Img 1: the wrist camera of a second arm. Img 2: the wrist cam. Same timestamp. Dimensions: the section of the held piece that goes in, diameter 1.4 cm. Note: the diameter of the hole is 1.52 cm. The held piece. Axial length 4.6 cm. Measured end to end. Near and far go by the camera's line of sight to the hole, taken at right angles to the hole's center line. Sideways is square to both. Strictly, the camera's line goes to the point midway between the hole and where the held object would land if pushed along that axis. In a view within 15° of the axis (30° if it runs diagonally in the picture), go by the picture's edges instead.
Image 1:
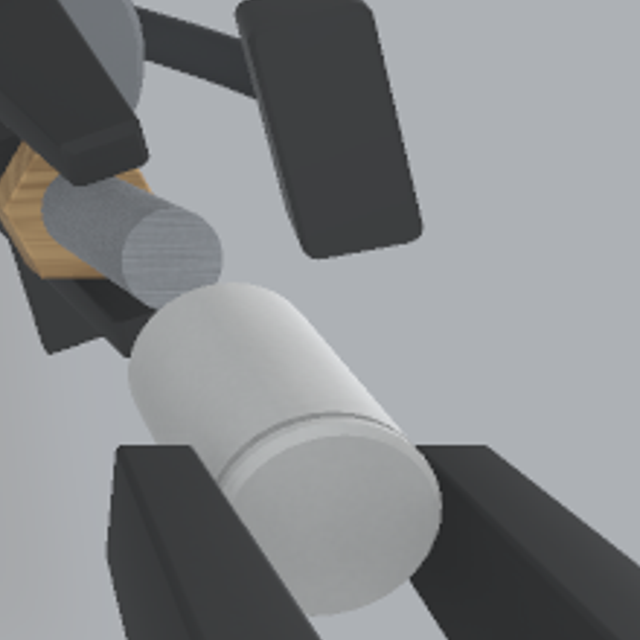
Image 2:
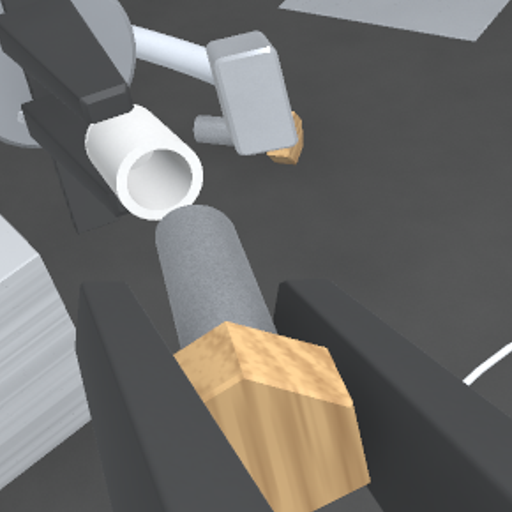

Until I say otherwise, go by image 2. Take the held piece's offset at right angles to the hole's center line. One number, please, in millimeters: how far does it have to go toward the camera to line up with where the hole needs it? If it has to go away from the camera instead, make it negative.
-8 mm

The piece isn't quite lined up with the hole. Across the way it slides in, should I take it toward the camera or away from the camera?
away
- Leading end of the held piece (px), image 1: [172, 260]
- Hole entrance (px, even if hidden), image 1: [222, 367]
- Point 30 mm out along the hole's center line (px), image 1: [136, 240]
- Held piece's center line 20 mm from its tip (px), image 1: [118, 229]
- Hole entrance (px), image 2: [159, 180]
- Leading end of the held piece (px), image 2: [195, 237]
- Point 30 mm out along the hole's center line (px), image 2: [219, 246]
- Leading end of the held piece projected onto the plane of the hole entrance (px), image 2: [129, 161]
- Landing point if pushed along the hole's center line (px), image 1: [279, 410]
